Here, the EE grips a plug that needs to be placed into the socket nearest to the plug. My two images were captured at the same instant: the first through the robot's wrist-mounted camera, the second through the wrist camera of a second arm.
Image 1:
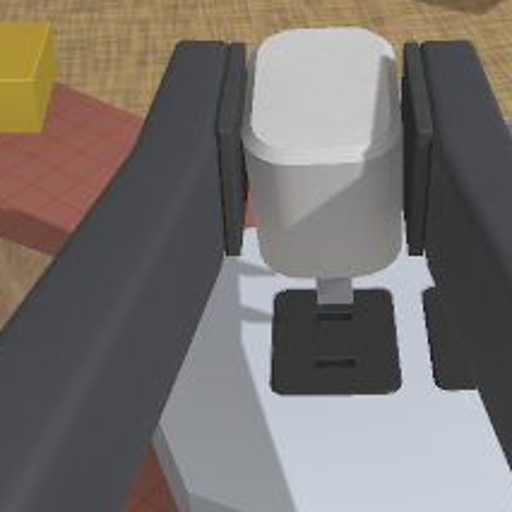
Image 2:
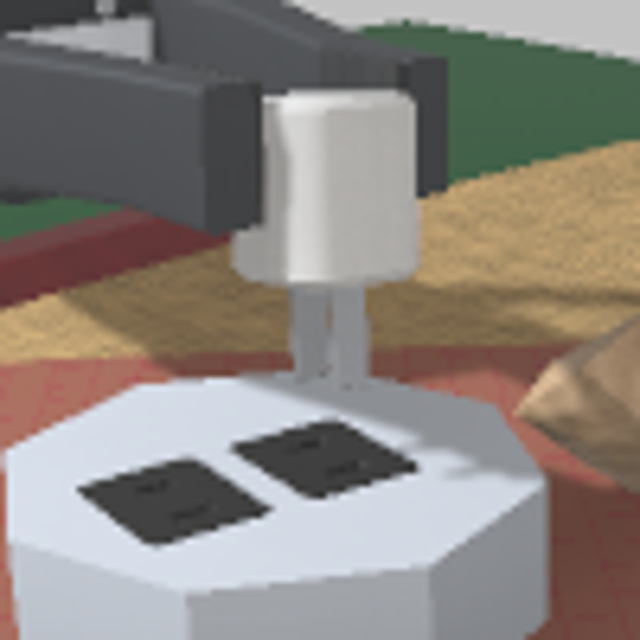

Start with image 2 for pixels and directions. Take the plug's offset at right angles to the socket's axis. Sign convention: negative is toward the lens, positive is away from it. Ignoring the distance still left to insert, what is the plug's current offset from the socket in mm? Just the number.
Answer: -2.8
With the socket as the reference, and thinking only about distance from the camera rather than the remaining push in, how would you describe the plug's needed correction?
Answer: Further from the camera
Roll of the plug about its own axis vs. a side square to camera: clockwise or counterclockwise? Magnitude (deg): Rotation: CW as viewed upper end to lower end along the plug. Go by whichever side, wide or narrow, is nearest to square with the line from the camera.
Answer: Can't tell exactly from this view: probably between 18° counterclockwise and 53° counterclockwise. A closer look or another angle would help.
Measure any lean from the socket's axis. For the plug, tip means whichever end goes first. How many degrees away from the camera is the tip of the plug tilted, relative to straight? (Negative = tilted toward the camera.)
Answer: -9°
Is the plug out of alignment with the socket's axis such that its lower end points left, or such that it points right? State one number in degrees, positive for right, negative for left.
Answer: 2
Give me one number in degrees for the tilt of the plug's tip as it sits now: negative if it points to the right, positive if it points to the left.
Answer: -2°
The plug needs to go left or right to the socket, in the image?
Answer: Left
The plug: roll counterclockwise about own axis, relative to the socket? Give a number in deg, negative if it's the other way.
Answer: -1
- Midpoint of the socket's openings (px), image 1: (334, 338)
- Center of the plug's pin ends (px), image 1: (335, 275)
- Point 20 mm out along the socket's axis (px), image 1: (334, 264)
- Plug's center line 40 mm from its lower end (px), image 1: (323, 120)
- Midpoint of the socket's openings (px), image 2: (324, 456)
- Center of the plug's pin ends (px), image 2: (331, 383)
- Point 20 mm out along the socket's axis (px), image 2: (321, 346)
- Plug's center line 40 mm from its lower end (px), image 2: (320, 143)
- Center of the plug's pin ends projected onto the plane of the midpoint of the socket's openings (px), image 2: (333, 462)
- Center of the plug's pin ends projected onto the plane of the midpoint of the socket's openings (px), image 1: (334, 327)
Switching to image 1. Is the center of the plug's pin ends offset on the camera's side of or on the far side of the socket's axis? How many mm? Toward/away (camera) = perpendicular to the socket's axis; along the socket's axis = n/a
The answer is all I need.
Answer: Far side, 3.2 mm
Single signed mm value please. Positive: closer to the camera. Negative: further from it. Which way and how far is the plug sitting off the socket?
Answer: -3.2
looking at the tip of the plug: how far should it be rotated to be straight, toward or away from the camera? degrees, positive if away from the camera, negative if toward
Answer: -9°
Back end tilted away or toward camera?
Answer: toward
